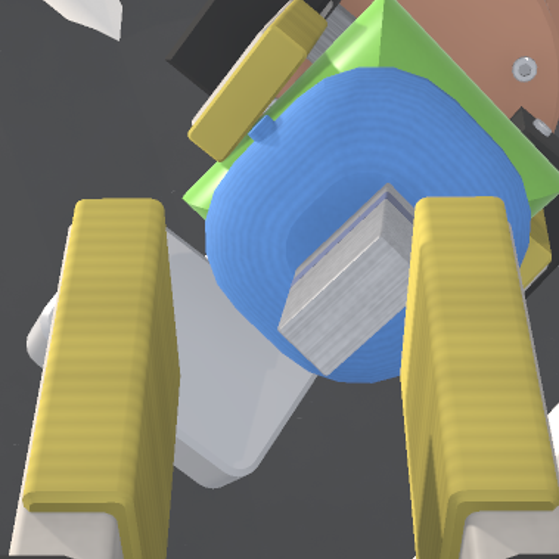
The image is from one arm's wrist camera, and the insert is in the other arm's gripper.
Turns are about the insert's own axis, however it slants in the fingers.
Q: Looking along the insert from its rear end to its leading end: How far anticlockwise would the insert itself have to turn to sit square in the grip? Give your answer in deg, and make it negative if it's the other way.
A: -6
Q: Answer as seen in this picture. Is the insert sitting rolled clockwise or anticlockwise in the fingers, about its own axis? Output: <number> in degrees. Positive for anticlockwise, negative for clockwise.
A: -6
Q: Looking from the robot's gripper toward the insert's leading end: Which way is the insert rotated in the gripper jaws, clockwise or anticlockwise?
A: Anticlockwise
